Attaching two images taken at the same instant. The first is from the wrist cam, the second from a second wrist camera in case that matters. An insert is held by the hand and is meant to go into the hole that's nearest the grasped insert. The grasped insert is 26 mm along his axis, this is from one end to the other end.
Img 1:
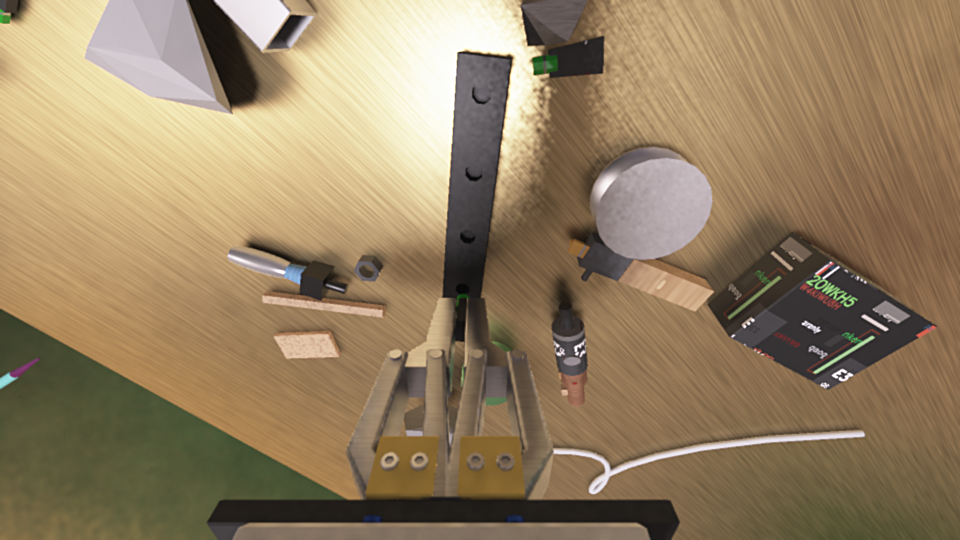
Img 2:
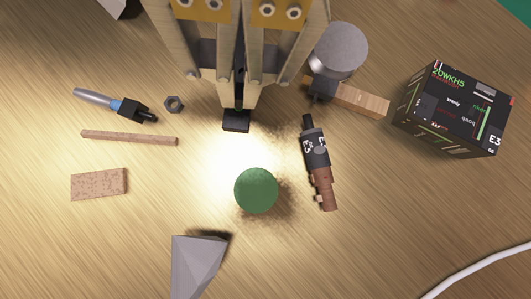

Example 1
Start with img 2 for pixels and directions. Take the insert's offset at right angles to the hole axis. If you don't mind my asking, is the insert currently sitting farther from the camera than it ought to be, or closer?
closer
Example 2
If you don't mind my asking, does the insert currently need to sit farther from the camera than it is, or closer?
farther
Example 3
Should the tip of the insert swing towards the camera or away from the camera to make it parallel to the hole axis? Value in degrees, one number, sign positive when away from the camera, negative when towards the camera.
+1
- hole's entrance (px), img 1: (462, 289)
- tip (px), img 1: (463, 298)
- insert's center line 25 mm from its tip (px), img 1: (461, 329)
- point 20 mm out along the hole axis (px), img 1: (456, 313)
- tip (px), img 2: (238, 107)
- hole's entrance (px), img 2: (237, 108)
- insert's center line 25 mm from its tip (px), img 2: (239, 91)
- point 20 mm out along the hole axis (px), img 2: (235, 98)
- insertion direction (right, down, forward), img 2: [-0.04, 0.16, 0.99]
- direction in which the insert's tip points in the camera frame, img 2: [-0.14, 0.20, 0.97]
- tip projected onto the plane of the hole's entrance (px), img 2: (239, 110)
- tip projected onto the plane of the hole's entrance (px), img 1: (464, 291)
